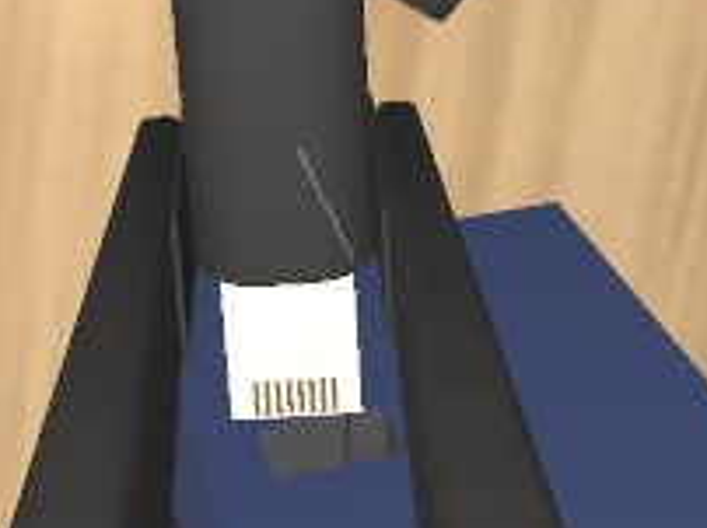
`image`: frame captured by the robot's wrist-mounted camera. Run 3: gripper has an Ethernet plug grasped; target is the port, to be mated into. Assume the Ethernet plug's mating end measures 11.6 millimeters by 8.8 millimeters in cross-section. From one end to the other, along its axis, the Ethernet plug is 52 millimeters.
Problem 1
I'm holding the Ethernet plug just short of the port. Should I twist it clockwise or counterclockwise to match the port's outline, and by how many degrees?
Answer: Counterclockwise, 14 degrees.
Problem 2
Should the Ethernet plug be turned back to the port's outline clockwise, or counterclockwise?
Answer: counterclockwise
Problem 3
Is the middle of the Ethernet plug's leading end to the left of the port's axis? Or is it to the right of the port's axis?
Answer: left
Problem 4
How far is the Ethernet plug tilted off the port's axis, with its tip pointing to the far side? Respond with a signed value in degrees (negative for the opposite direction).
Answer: 0
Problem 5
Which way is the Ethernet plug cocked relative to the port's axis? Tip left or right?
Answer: right
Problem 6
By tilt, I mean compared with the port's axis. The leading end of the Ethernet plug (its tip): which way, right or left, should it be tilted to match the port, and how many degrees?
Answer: Left, 2°
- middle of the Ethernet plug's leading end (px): (296, 395)
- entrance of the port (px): (331, 442)
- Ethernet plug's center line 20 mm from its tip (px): (282, 200)
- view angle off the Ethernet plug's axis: 55°
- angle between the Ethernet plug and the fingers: 90°
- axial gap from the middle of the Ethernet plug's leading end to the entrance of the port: 4.1 mm
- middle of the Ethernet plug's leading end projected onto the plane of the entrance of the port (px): (298, 434)
